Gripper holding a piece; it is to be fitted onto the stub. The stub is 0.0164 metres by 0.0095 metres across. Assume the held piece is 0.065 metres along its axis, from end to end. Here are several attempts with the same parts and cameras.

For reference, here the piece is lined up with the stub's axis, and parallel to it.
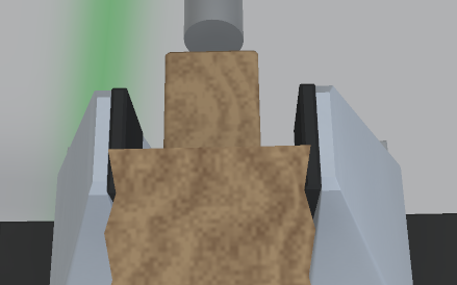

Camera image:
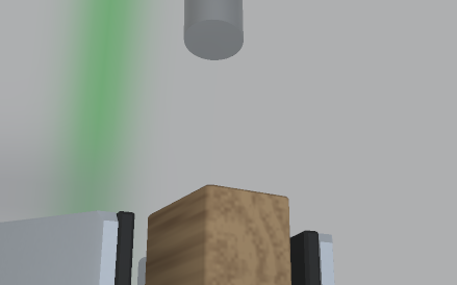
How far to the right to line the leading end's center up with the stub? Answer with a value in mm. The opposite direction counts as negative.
-0.1

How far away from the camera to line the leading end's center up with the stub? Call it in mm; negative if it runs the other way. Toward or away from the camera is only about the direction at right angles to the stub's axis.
-3.1

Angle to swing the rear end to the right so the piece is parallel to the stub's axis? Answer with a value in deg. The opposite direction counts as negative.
1

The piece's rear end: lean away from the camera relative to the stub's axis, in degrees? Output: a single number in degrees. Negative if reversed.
-1
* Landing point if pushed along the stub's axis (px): [214, 48]

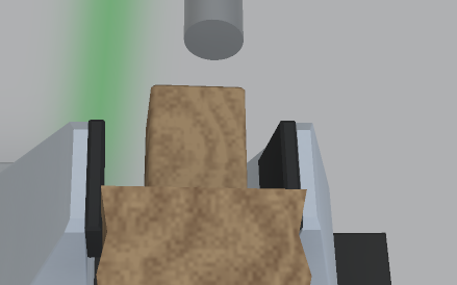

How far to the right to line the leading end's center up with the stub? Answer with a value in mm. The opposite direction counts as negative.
3.3

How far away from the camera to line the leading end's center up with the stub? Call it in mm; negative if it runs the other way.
-0.2

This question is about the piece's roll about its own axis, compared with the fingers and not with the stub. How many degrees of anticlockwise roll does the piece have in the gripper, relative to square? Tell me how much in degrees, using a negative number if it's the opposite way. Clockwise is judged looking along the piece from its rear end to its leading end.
0

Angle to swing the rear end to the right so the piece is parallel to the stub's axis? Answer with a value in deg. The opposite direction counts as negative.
0

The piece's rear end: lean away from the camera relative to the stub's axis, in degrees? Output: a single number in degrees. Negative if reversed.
-1
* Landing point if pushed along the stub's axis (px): [192, 41]

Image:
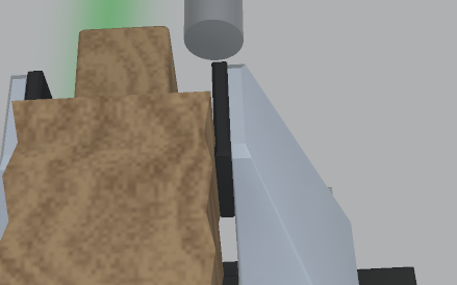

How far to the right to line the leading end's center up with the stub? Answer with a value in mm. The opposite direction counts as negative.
13.1

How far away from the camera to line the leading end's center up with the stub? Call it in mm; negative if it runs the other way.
-2.3

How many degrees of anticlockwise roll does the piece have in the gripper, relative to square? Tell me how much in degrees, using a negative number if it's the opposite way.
0

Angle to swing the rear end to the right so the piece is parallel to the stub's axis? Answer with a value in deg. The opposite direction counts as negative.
-1

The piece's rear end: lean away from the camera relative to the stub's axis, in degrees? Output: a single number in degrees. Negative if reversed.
-11
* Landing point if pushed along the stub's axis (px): [131, 45]

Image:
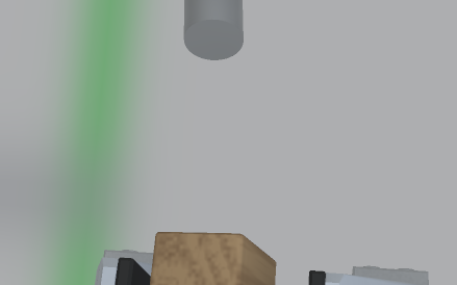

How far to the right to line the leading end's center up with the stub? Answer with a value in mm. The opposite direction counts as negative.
-0.5

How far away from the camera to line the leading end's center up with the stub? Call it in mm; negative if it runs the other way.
-10.4

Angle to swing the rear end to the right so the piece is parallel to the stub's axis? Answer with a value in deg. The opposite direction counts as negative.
5

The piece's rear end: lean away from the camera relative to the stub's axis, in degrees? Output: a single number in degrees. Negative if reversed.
0
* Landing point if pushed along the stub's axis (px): [216, 65]

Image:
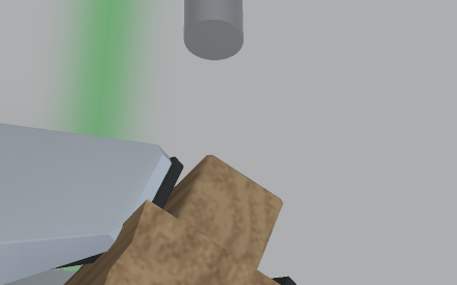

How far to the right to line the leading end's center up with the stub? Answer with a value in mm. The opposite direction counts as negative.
-0.6

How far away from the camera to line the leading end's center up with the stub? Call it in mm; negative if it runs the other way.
-8.9

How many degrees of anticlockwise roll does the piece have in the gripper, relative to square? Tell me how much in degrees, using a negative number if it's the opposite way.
23

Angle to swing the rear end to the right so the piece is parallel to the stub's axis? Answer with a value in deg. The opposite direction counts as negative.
22

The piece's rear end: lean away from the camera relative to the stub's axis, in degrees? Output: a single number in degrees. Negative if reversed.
-20
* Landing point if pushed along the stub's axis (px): [217, 61]

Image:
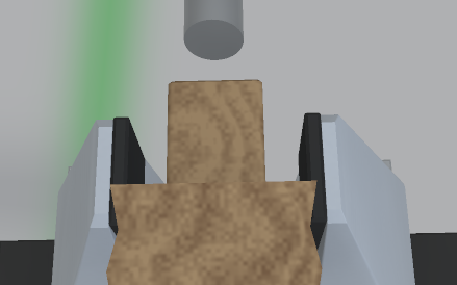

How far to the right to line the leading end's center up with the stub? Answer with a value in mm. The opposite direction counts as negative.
-0.5

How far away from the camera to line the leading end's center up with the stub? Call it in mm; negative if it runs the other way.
0.2

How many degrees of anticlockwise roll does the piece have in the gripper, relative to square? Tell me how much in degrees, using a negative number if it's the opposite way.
0

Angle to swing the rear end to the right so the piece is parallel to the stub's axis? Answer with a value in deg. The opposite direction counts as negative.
0

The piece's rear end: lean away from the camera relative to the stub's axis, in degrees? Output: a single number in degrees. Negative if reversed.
0
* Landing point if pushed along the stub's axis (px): [216, 40]

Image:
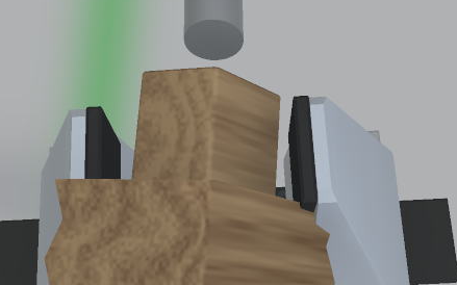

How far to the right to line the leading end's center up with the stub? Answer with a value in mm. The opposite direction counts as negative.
0.0

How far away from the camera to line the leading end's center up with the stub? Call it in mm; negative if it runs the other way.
-0.2

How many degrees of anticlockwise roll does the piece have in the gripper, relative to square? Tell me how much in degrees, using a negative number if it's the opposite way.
29

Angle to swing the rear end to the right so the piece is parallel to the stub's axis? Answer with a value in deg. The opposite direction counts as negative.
5

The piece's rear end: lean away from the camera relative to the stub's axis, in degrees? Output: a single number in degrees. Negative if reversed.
8
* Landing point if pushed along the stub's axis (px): [213, 41]
